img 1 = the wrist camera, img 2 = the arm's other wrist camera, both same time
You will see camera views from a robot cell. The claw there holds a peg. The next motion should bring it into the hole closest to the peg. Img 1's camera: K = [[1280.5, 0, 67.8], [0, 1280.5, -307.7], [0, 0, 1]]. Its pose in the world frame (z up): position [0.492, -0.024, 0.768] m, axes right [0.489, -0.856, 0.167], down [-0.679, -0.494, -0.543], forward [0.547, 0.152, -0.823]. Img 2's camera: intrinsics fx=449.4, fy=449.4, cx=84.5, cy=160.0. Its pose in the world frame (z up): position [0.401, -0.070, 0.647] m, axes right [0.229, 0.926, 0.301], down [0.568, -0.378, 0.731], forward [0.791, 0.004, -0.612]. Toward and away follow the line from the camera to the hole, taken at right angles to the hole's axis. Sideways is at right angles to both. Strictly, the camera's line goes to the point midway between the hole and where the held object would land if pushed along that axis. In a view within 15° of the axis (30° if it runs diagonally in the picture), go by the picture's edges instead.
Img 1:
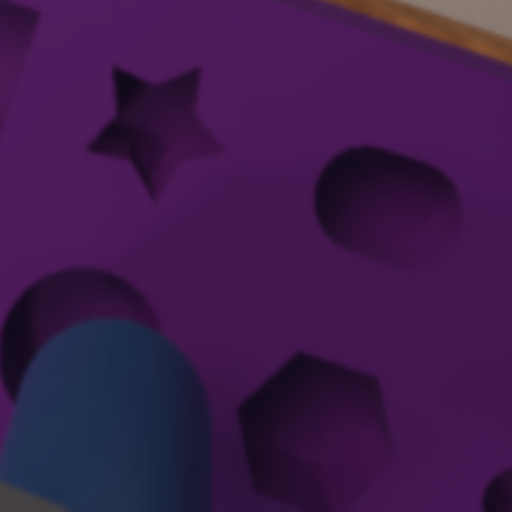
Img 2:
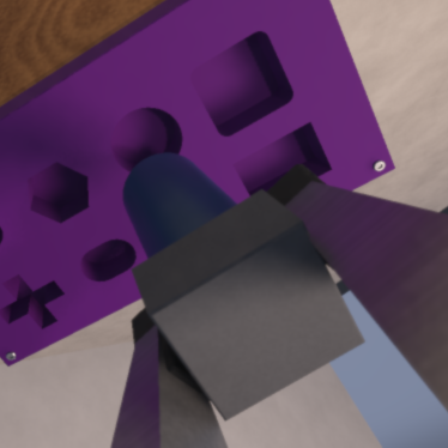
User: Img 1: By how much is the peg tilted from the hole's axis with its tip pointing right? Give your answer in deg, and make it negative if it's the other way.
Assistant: 6

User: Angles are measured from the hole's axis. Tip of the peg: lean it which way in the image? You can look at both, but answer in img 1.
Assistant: Left

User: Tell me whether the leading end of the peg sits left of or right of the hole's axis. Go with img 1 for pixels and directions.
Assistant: right

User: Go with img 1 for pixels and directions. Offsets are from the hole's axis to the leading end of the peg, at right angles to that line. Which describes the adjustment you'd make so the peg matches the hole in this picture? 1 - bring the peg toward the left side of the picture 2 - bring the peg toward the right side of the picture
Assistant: 1

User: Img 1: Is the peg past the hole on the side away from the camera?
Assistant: No

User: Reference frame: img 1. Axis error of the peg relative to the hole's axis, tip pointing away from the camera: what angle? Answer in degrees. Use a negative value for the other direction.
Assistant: 0

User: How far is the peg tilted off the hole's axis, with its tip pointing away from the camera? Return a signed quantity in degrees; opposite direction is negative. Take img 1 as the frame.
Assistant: 0
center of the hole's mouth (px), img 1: (81, 353)
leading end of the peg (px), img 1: (113, 418)
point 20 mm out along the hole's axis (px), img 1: (83, 419)
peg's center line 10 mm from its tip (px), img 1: (107, 458)
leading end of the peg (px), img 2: (163, 192)
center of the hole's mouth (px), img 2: (146, 142)
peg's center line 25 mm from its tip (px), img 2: (189, 229)
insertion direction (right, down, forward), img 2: [-0.03, -0.38, 0.92]
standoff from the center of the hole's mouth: 29.2 mm
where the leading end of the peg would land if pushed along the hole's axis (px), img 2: (148, 157)
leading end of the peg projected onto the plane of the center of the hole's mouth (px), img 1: (106, 323)

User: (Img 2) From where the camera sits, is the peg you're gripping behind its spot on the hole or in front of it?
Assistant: Behind

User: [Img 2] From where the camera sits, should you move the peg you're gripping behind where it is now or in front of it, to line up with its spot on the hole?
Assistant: In front
